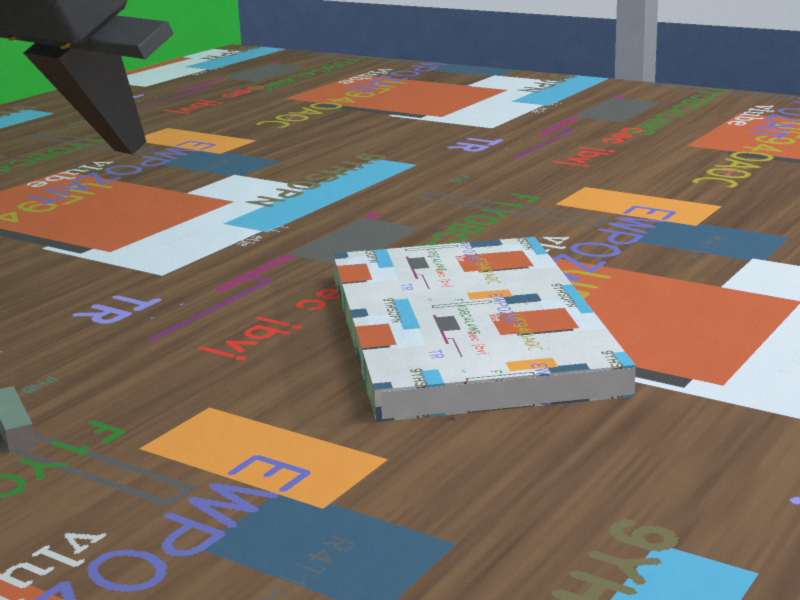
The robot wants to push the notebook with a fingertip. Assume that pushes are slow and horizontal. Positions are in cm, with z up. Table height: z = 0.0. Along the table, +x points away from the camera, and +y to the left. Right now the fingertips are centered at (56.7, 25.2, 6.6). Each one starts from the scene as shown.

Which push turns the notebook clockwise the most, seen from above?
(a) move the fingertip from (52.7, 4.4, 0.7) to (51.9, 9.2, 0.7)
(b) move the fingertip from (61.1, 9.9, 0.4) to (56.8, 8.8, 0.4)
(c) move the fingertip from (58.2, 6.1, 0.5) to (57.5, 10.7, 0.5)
(b)
